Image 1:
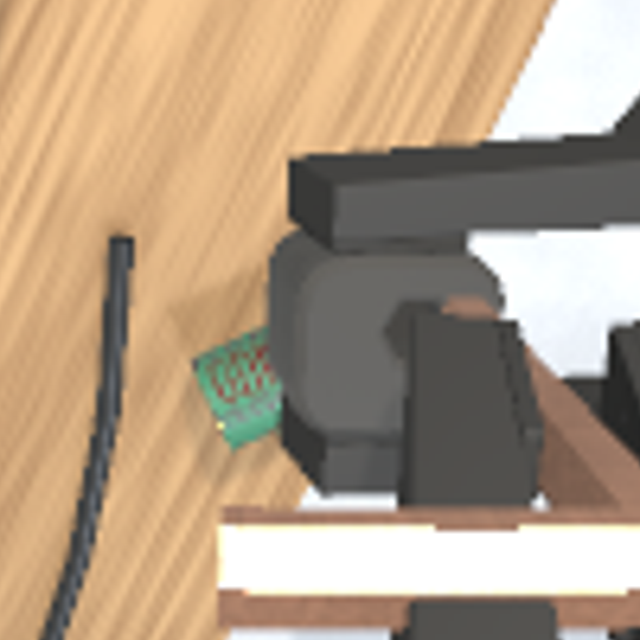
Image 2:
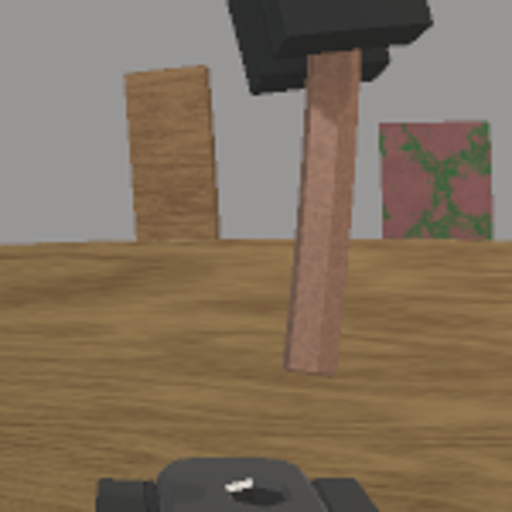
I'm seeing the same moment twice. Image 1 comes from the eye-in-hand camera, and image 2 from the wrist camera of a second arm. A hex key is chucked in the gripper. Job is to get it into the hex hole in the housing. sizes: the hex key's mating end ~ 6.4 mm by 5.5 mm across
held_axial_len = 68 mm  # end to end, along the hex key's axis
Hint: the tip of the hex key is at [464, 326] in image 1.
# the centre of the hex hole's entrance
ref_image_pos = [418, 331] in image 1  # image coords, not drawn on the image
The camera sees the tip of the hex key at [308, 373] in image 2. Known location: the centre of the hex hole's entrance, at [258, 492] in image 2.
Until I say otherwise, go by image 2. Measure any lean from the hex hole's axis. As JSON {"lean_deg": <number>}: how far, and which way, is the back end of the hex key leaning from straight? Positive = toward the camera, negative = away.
{"lean_deg": -10}

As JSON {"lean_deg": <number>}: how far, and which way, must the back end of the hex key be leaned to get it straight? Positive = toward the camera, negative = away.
{"lean_deg": 10}

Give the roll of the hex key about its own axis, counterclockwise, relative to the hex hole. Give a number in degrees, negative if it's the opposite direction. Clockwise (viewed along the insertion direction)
0

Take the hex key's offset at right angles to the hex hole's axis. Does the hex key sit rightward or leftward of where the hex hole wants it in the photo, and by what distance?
Rightward, 4.6 mm

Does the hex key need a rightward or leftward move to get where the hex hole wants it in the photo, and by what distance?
Leftward, 4.6 mm

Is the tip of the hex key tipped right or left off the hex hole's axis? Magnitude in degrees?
3 degrees left

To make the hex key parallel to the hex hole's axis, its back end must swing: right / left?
Left
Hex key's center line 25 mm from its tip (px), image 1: [515, 390]
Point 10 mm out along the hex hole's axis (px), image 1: [447, 361]
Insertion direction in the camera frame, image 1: [-0.18, -0.16, 0.97]
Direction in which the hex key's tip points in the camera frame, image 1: [-0.02, -0.07, 1.00]
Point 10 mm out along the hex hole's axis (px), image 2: [265, 410]
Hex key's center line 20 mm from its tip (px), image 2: [325, 195]
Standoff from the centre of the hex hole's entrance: 14.3 mm
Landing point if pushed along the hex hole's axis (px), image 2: [297, 492]
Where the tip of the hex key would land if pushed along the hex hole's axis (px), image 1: [420, 287]

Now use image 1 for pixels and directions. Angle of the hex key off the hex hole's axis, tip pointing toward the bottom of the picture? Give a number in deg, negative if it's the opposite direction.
5
